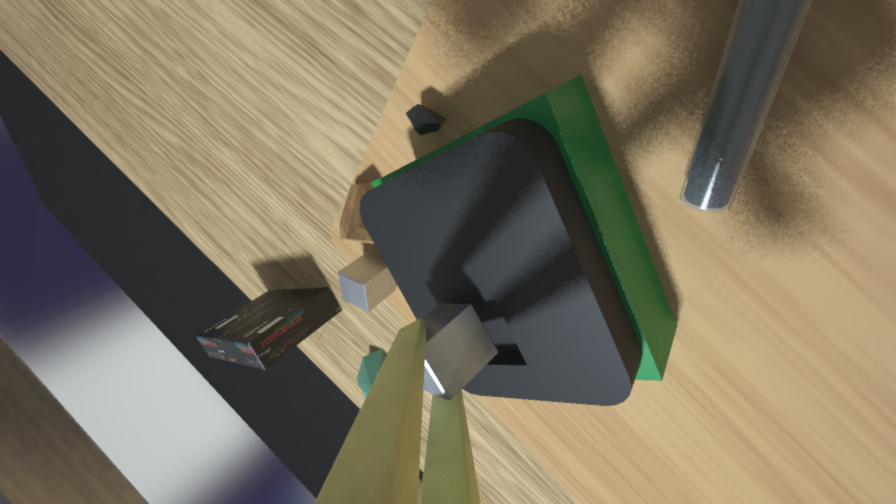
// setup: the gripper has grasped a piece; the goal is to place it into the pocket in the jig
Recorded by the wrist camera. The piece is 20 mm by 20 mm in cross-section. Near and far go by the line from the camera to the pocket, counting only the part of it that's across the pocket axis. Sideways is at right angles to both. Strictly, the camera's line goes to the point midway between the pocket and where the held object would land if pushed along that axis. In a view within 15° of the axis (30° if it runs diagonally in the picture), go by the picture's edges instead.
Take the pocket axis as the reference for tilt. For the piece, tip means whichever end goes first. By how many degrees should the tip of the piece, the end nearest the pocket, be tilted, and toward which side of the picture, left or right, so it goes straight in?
6.4° to the left
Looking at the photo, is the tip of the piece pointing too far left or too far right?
It's pointing too far right.
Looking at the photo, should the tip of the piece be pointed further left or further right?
It should be pointed further left.
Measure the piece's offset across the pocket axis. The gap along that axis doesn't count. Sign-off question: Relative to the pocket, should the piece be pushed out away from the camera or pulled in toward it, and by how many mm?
Out away from the camera, 2.8 mm
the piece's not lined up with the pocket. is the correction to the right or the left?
to the right
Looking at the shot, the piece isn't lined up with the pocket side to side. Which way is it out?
Left
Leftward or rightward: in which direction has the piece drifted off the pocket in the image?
Leftward
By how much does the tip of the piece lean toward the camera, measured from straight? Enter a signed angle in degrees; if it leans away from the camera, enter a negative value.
13.0°
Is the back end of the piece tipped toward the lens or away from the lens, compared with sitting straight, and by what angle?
Away from the lens, 13.0°
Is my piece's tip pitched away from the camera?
No.
